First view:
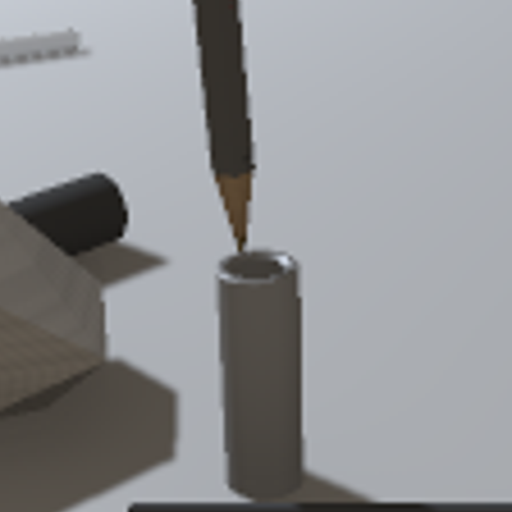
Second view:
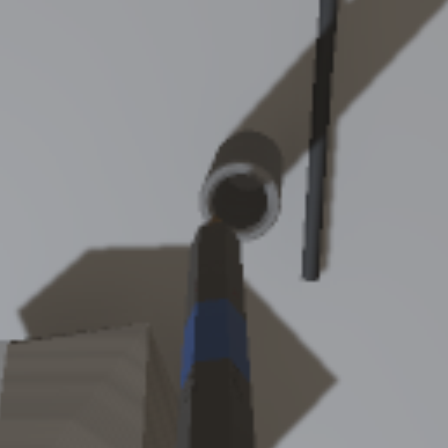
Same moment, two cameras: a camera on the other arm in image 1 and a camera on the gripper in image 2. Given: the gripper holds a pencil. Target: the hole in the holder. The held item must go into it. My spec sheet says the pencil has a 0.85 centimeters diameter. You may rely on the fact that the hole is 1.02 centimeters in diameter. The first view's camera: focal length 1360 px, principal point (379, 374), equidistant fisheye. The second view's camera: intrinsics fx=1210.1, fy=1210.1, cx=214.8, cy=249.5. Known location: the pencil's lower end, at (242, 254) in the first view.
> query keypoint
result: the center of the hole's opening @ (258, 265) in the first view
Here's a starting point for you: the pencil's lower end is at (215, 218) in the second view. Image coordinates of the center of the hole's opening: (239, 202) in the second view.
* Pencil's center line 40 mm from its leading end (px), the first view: (220, 43)
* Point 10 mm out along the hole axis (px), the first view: (256, 212)
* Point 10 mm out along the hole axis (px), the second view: (237, 212)
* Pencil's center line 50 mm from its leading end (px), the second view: (215, 309)
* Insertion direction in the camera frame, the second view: [0.06, -0.22, 0.97]
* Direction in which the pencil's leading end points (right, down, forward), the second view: [0.00, -0.28, 0.96]
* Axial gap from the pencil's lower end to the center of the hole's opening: 0.0002 m
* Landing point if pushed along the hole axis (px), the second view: (215, 217)
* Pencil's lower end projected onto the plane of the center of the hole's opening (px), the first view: (242, 255)
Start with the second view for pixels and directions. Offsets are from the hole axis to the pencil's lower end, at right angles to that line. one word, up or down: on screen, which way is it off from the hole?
down
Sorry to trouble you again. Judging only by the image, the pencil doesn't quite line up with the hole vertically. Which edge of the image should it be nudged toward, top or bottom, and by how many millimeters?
Top, 2.9 mm
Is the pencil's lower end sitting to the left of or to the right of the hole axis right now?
Left
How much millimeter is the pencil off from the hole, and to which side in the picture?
4.4 mm to the left
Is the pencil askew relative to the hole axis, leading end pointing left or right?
Left
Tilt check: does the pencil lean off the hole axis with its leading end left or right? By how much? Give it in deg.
Left, 4 deg
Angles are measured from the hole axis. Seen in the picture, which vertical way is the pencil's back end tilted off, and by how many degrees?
Down, 4°
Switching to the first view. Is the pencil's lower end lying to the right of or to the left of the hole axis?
Left
